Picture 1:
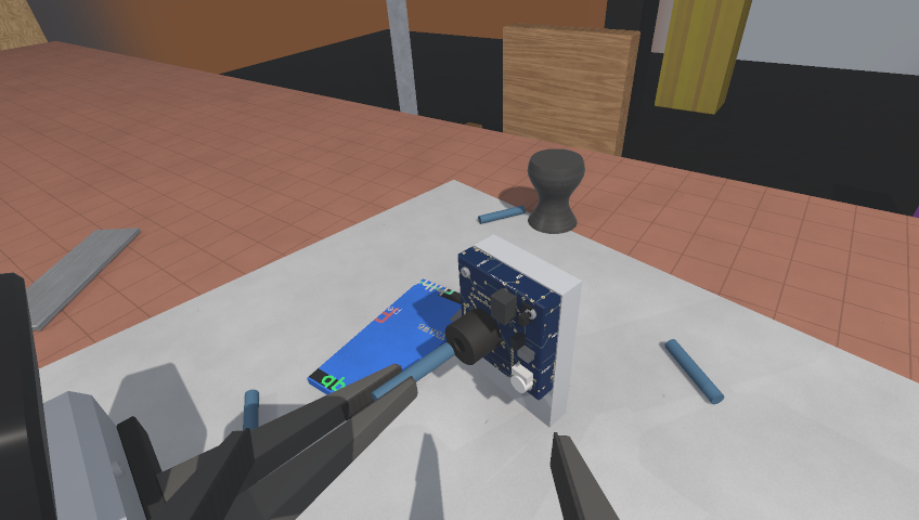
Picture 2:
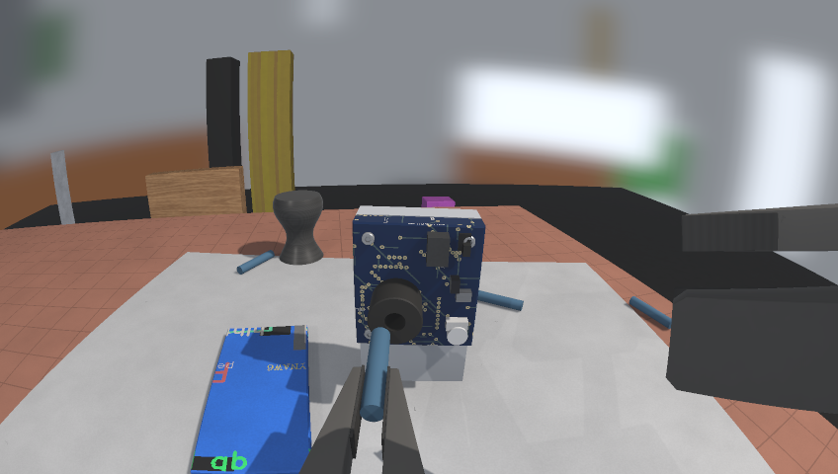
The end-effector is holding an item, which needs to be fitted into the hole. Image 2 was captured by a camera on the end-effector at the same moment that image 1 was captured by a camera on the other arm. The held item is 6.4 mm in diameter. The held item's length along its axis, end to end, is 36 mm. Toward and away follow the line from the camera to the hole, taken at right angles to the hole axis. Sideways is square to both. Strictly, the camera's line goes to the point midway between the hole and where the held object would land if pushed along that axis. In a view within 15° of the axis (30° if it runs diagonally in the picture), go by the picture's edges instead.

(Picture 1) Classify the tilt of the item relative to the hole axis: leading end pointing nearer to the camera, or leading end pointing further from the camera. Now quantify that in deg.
Further, 1 degree
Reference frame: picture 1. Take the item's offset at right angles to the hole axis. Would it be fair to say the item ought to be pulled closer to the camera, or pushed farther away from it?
pulled
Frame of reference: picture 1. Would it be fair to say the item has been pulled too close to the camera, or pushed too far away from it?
pushed
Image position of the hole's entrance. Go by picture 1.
(459, 345)
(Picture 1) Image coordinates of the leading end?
(449, 349)
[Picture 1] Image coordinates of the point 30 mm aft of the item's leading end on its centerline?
(389, 390)
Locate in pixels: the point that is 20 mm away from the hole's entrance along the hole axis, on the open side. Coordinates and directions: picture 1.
(419, 372)
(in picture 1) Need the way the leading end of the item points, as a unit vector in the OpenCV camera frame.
[0.74, -0.41, 0.53]
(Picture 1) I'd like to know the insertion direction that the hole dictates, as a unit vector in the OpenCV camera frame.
[0.75, -0.42, 0.52]
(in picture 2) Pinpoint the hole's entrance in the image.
(394, 322)
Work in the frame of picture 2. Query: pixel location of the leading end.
(380, 335)
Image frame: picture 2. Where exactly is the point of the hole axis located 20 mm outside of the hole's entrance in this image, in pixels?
(391, 360)
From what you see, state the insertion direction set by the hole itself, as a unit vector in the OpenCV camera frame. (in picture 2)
[-0.01, -0.34, 0.94]
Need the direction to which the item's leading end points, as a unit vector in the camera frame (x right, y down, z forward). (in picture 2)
[-0.03, -0.33, 0.95]
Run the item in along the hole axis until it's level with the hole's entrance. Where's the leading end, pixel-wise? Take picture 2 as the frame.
(381, 332)
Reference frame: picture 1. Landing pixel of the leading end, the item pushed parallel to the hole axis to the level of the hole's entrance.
(452, 347)
